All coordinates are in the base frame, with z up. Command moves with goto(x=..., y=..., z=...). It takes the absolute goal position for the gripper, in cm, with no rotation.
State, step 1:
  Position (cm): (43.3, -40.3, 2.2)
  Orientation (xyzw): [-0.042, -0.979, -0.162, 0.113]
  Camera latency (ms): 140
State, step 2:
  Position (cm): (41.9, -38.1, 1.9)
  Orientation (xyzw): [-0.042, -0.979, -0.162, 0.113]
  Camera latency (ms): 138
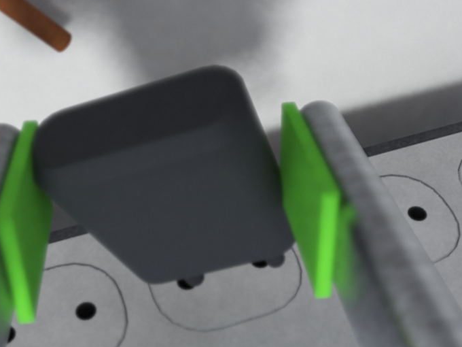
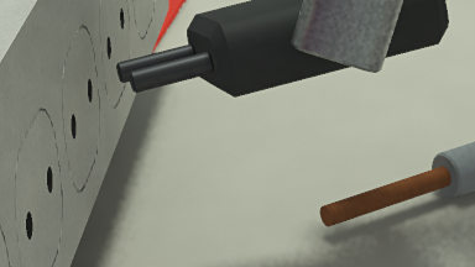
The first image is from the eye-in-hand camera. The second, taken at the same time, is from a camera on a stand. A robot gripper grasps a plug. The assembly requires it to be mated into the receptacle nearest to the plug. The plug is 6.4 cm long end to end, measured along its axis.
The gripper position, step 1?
(43.3, -40.3, 2.2)
